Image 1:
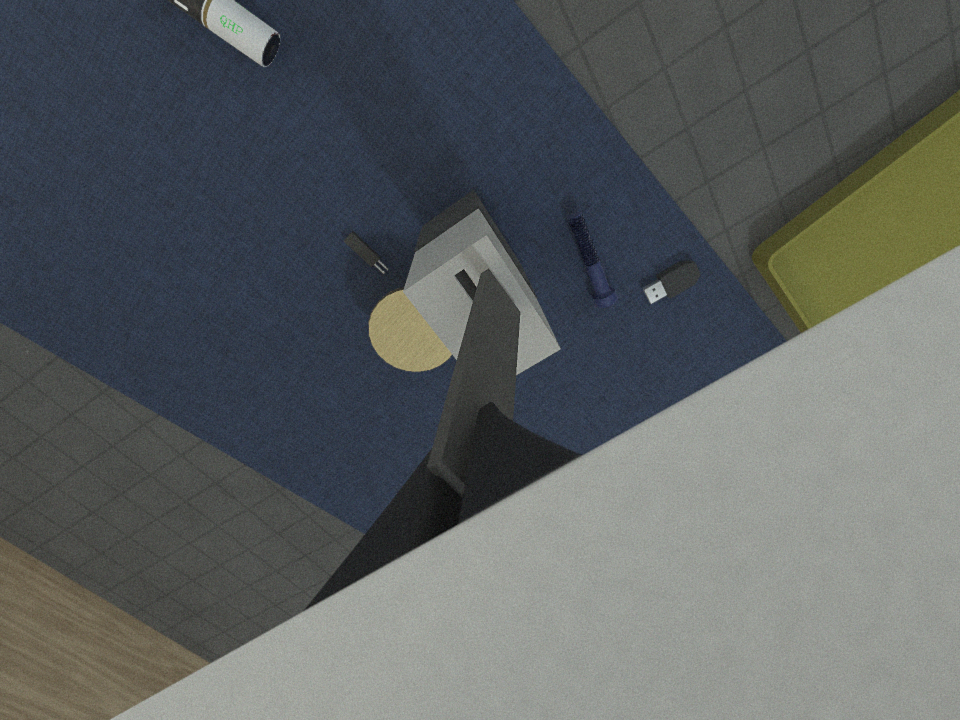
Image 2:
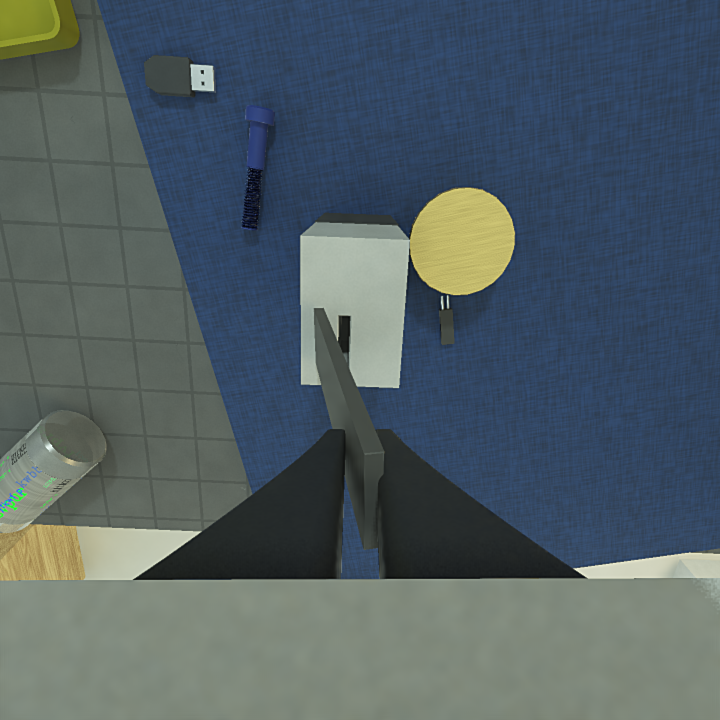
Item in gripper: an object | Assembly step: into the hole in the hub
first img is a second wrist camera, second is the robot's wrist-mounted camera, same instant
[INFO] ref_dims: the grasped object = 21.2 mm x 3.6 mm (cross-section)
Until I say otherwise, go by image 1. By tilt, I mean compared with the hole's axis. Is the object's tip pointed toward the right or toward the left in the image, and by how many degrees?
Toward the right, 10°
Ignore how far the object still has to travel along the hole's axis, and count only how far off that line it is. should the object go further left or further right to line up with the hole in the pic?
further left
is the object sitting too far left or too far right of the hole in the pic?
too far right
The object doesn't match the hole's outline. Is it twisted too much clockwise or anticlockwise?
anticlockwise
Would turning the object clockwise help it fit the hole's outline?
Yes.
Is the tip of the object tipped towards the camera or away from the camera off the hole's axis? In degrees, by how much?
towards, 3 deg
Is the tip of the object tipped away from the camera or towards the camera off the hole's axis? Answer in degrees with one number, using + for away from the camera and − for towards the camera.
-3
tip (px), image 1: (501, 292)
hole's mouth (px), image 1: (475, 295)
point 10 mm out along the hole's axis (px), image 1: (476, 304)
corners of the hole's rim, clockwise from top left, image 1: (454, 275), (464, 269), (495, 314), (486, 320)
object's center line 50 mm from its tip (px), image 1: (489, 366)
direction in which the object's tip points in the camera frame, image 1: [0.12, -0.52, 0.84]
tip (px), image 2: (319, 335)
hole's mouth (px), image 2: (343, 344)
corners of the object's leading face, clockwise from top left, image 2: (313, 308), (323, 307), (325, 362), (315, 363)
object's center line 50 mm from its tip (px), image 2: (338, 394)
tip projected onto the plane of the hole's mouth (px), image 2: (320, 333)
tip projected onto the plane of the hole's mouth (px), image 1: (500, 290)
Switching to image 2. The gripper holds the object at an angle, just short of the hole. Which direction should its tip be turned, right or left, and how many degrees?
Right, 10 degrees
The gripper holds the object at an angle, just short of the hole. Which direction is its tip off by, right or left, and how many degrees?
Left, 10 degrees
